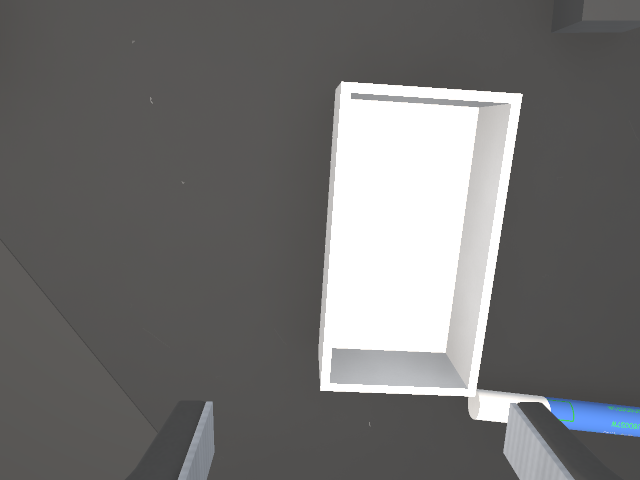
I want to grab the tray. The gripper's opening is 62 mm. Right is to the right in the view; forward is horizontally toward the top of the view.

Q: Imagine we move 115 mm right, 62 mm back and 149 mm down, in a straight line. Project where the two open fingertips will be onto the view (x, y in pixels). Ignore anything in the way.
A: [475, 351] and [583, 352]

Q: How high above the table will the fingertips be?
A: -2 mm

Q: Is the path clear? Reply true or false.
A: false

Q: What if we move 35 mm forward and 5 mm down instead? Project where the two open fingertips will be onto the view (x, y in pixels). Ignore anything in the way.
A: [209, 259] and [511, 264]

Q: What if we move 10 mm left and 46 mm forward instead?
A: [146, 210] and [477, 216]

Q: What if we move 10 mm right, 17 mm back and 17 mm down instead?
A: [269, 440] and [509, 441]

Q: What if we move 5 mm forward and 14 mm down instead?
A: [224, 370] and [483, 371]

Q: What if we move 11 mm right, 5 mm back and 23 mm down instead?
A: [273, 387] and [507, 389]

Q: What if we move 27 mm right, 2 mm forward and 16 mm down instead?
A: [336, 375] and [586, 376]
